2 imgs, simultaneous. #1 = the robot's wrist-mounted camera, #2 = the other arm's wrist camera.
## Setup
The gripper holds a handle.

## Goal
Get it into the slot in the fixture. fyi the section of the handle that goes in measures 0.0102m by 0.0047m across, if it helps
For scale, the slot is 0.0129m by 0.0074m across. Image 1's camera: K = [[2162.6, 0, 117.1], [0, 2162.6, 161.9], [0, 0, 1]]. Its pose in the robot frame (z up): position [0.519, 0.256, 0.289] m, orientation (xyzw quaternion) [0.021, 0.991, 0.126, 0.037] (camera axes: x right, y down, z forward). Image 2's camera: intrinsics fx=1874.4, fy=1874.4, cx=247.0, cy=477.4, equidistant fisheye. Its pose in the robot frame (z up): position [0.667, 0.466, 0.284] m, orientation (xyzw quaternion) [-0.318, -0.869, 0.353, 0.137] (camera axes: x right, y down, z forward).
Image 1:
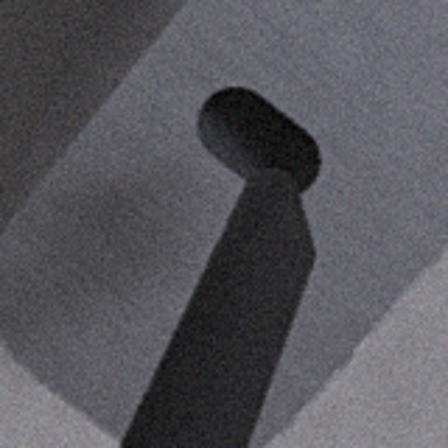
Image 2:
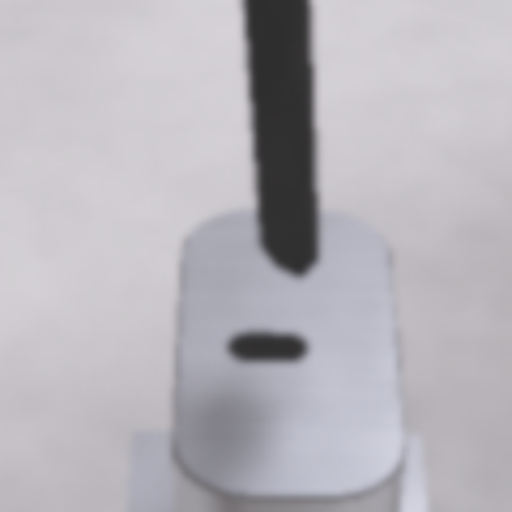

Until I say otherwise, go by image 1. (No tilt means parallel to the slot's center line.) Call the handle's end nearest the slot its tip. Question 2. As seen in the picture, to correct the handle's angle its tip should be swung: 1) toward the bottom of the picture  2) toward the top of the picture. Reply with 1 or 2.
1

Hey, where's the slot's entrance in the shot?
[258, 143]

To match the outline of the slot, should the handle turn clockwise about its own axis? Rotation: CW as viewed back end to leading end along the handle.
No

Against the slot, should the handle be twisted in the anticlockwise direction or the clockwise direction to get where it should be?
anticlockwise

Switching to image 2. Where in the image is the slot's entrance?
[267, 347]

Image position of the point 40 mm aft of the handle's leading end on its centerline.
[280, 70]

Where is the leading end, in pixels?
[290, 266]

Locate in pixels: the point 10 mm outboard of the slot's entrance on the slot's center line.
[269, 297]

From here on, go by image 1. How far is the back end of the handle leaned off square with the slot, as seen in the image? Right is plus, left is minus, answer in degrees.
-9°

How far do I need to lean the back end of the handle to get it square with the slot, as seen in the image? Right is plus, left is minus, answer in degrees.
9°

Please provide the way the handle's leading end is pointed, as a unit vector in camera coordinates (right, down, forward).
[0.22, -0.34, 0.92]

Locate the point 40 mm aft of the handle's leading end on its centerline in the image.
[201, 411]

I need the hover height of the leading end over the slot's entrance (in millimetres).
15.9 mm

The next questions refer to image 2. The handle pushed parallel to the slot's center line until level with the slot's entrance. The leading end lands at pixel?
[287, 346]

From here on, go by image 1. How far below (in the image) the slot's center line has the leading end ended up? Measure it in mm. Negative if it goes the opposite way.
1.7

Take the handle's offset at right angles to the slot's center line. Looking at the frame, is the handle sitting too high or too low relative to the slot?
Too low

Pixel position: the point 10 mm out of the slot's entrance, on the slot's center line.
[258, 170]

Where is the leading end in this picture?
[287, 206]

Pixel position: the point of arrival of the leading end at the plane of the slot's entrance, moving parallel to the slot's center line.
[285, 160]
